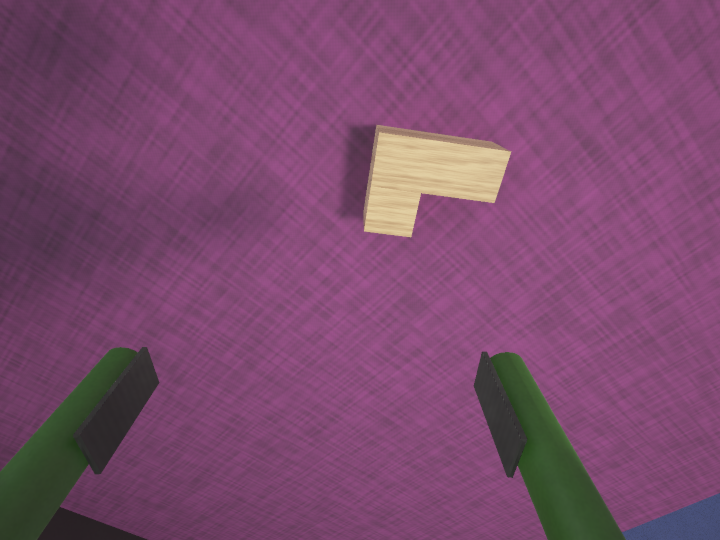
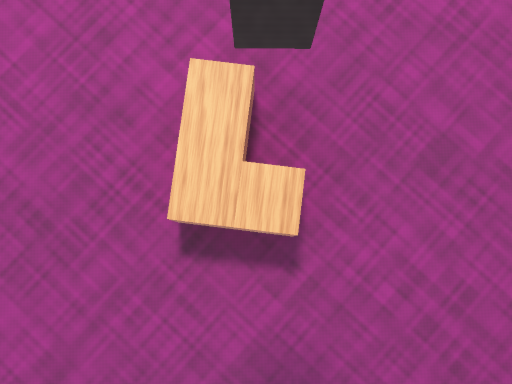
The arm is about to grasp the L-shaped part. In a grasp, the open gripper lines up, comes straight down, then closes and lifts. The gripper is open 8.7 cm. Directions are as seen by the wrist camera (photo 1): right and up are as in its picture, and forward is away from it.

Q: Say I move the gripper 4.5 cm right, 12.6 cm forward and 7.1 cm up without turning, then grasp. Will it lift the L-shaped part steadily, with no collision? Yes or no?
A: No

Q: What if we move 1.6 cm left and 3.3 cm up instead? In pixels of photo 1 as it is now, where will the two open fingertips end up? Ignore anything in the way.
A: [95, 240] and [419, 245]

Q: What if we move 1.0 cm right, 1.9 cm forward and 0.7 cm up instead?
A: [219, 326] and [488, 329]
